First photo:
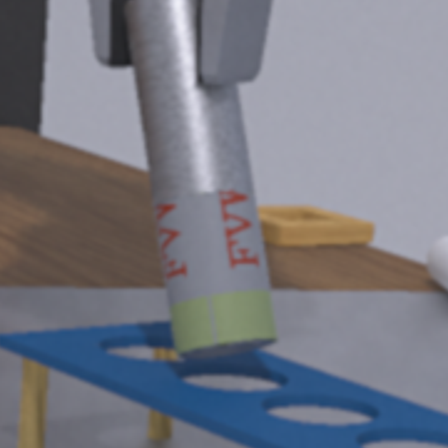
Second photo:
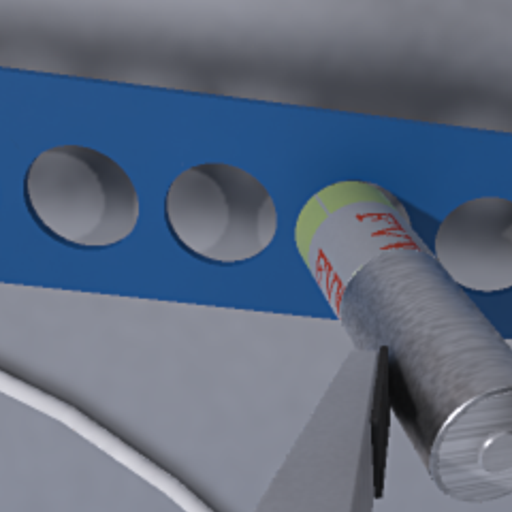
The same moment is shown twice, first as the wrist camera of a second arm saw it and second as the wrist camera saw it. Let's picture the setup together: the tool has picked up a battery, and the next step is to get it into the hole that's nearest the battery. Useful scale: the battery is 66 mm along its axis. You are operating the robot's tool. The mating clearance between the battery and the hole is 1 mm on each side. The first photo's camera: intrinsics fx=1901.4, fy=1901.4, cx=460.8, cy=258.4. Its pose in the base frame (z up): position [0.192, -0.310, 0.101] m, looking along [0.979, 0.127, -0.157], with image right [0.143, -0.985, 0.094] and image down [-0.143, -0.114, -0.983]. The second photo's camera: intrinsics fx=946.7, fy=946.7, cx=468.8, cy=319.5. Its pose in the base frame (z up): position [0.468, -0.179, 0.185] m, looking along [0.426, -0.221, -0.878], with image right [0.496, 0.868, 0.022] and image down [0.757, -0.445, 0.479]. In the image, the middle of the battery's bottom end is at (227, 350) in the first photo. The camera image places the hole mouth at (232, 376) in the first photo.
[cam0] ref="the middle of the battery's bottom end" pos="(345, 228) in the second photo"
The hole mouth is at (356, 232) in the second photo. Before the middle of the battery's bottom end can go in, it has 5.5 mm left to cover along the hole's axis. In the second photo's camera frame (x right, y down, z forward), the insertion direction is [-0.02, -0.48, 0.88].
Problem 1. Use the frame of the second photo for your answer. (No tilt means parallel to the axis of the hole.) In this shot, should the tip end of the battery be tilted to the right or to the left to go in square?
It should be tilted to the right.

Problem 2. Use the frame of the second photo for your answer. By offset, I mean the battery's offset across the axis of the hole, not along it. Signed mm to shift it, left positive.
-2.1 mm

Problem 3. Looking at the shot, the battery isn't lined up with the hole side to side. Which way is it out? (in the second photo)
Left

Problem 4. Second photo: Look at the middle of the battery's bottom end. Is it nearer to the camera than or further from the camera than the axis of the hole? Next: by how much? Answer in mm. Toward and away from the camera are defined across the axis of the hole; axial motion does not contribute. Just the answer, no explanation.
nearer, 2.7 mm

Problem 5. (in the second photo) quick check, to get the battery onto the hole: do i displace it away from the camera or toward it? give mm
away from the camera, 2.7 mm
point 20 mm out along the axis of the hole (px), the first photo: (240, 267)
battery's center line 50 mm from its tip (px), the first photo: (185, 79)
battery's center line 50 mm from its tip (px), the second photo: (452, 381)
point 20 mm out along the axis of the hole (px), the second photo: (346, 280)
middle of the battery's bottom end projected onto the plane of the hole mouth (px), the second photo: (347, 216)
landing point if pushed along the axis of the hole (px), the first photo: (225, 380)
